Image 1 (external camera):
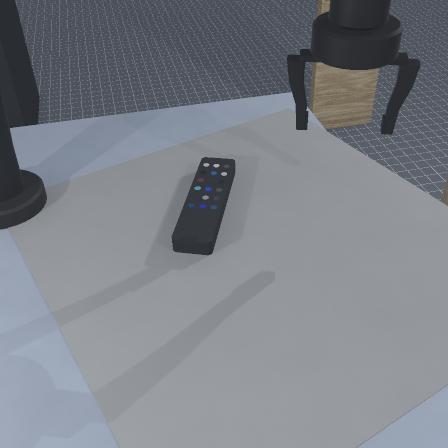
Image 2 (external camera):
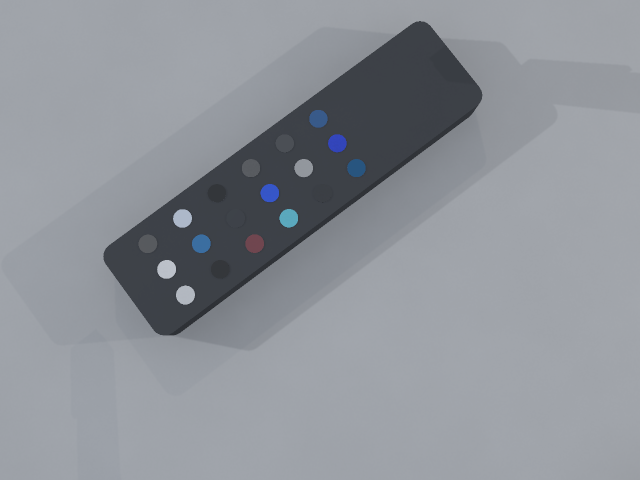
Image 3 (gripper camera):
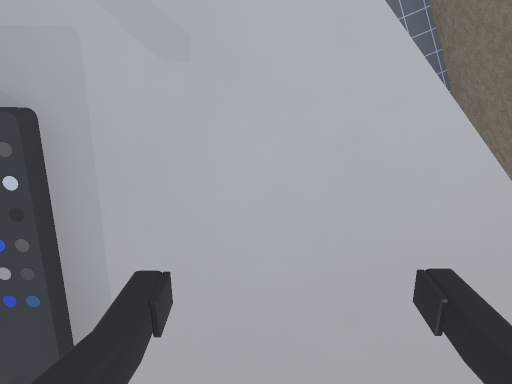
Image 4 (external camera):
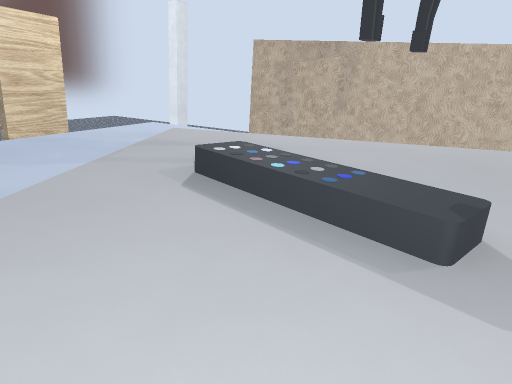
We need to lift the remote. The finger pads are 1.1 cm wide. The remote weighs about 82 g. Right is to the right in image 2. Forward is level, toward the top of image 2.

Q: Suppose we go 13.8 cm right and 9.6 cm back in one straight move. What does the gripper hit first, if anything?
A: Nothing
